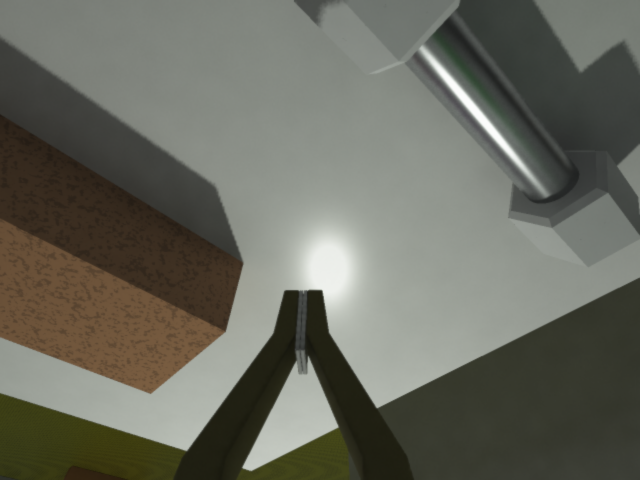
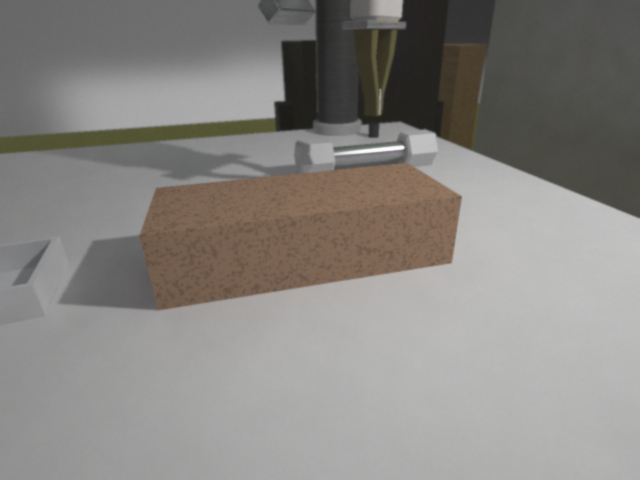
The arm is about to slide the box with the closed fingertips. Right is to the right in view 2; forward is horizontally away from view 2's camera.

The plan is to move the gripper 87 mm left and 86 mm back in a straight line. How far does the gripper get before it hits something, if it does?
All the way
